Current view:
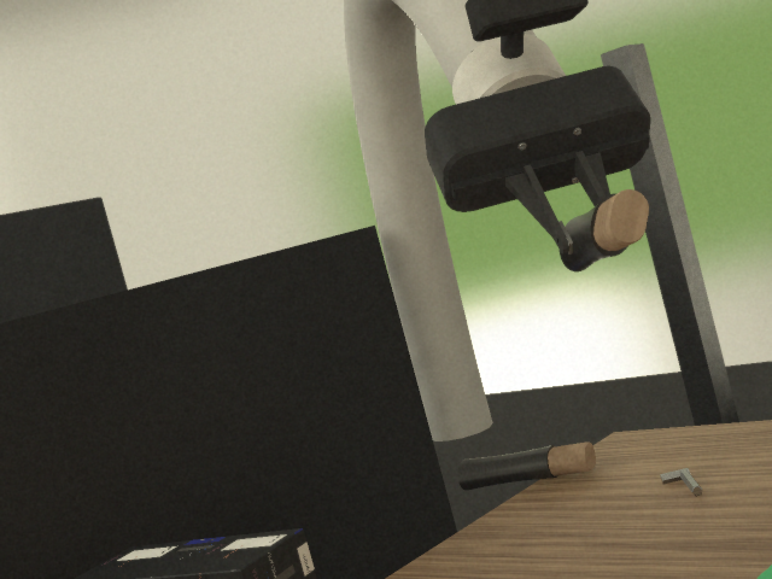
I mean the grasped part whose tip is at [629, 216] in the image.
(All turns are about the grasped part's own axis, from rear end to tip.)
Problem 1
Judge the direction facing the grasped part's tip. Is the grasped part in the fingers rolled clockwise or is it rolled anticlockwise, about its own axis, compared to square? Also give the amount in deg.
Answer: 27° clockwise

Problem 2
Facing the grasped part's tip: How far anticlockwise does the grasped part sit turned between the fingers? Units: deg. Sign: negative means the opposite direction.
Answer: -27

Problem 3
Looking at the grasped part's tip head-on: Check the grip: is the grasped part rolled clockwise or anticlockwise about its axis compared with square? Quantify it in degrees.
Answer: 27° clockwise

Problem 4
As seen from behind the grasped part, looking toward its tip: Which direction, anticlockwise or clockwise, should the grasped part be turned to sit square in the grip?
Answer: clockwise

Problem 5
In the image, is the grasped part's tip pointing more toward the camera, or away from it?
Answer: toward
